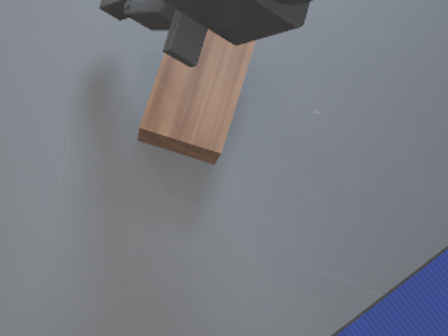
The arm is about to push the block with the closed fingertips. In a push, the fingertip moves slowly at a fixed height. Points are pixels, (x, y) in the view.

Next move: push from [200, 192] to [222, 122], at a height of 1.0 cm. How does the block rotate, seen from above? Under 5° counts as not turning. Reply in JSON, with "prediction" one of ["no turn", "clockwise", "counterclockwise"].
{"prediction": "counterclockwise"}
